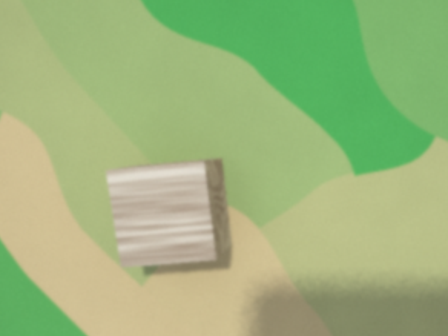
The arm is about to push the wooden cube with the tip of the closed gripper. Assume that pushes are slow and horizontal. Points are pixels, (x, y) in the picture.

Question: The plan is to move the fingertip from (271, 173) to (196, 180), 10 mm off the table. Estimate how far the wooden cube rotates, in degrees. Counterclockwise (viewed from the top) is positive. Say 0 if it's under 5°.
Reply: 37
